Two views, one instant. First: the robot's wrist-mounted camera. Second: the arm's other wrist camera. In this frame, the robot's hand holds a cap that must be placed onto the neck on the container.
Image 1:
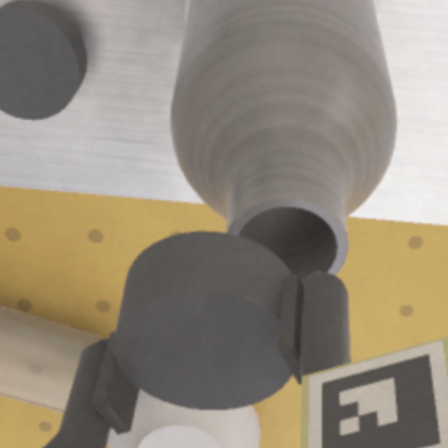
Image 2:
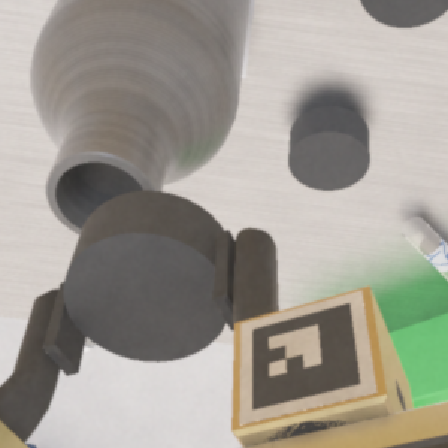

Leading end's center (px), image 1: [212, 295]
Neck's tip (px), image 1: [287, 249]
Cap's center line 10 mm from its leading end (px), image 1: [207, 344]
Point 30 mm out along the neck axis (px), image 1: [289, 380]
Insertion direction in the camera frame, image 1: [-0.03, -0.70, 0.71]
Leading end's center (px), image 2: [156, 256]
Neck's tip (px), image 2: [101, 201]
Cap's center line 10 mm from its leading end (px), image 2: [148, 293]
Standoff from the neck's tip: 13 mm
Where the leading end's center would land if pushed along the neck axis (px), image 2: [165, 209]
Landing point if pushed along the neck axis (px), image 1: [216, 244]
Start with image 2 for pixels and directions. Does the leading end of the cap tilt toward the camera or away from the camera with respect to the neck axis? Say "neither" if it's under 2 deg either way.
Away
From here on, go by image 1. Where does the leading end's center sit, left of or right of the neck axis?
Left
